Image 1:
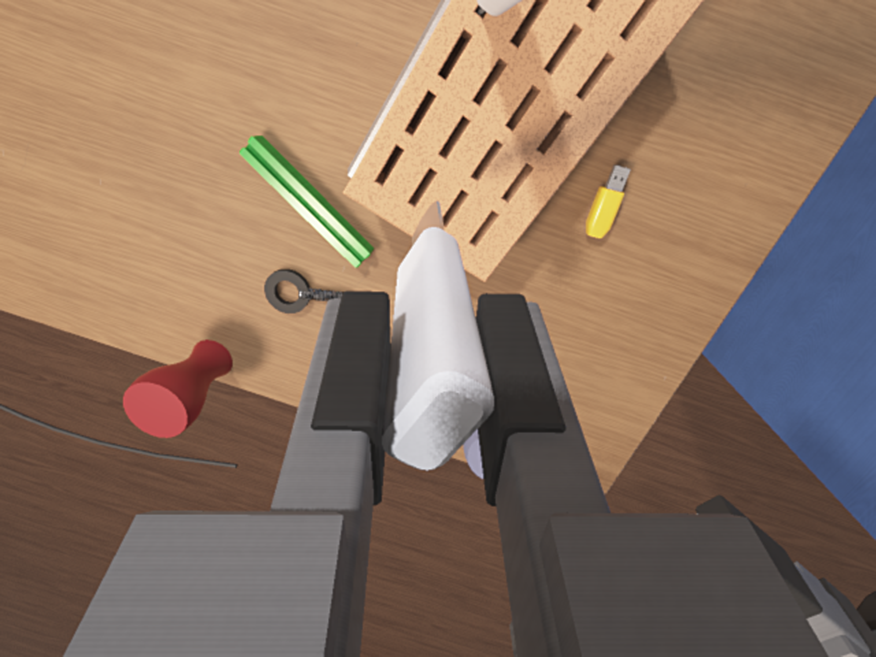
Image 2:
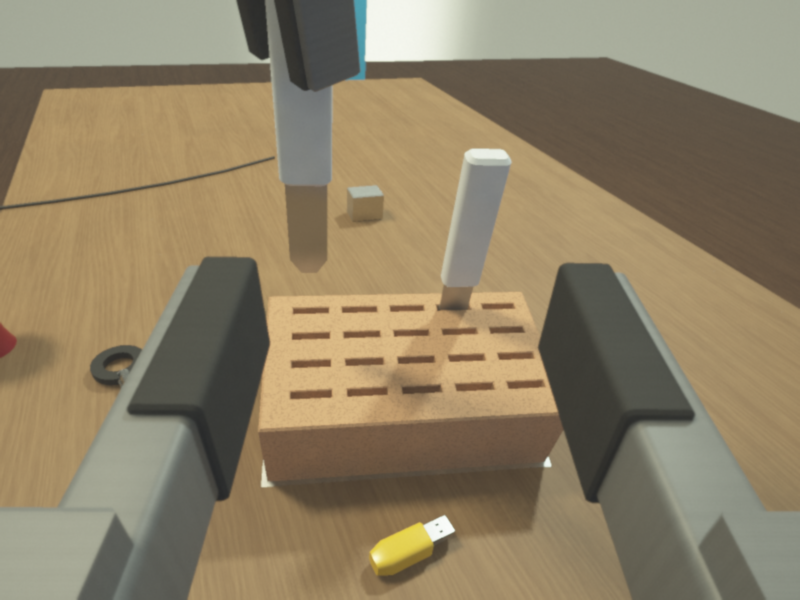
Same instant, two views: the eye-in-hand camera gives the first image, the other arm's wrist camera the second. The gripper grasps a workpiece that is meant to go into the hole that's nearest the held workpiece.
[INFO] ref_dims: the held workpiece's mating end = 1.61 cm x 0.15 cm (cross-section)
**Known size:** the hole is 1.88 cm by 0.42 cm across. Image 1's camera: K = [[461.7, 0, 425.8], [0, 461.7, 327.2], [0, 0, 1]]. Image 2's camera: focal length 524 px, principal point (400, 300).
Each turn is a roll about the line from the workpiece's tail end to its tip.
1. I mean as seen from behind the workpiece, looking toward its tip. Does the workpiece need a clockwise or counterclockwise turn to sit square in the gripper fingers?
counterclockwise
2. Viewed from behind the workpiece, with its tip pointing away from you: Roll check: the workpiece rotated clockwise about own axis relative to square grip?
yes
